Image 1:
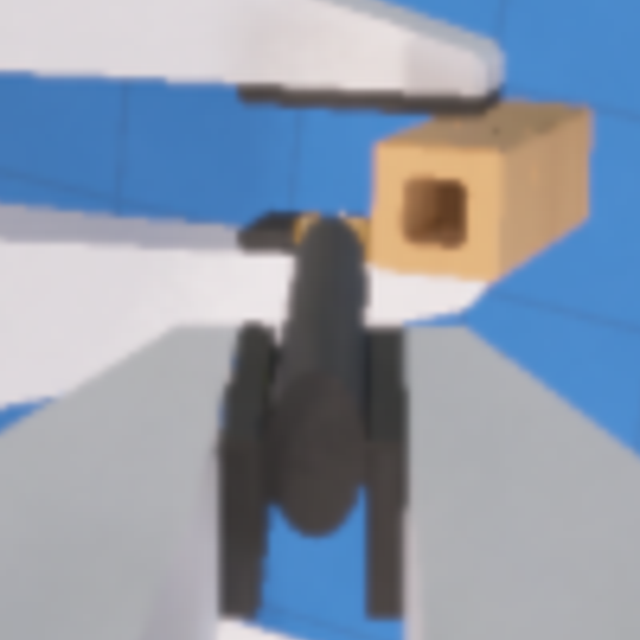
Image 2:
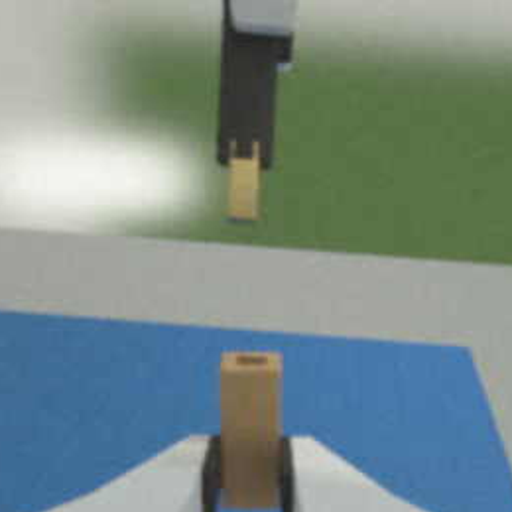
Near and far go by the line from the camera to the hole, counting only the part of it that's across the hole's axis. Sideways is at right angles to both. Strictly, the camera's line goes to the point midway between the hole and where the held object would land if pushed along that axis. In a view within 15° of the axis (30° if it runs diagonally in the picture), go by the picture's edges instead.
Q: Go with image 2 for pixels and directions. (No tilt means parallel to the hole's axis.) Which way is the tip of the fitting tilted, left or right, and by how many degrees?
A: Left, 3 degrees
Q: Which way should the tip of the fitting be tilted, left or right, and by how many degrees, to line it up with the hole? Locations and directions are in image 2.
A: Right, 3 degrees
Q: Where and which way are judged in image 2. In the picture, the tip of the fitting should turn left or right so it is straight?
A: right
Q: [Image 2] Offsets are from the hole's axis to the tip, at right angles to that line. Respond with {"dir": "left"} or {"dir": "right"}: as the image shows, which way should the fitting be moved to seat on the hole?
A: {"dir": "right"}
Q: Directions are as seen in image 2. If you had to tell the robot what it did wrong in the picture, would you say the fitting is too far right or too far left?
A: I'd say it's too far left.
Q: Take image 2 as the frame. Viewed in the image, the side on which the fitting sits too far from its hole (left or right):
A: Left
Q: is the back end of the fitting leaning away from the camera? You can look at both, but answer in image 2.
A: yes
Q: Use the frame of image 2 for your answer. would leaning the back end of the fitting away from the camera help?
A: no
